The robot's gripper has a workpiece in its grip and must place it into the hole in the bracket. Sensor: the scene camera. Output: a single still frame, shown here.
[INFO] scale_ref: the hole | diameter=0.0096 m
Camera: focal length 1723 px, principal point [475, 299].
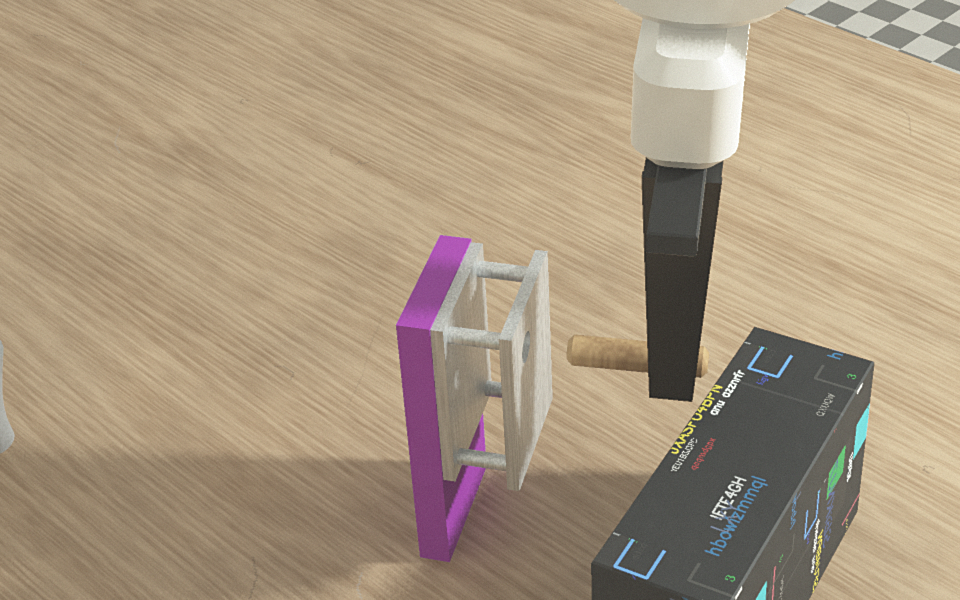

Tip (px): [567, 349]
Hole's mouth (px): [526, 347]
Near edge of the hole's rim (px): [522, 346]
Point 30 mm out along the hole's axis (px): [627, 360]
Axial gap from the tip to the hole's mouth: 13 mm
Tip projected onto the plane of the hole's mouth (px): [525, 343]
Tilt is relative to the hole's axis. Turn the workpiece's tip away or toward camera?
away
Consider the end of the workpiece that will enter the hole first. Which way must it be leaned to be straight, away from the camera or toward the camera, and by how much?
Away from the camera, 5°
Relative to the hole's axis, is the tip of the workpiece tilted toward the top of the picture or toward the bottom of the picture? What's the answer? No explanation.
Down
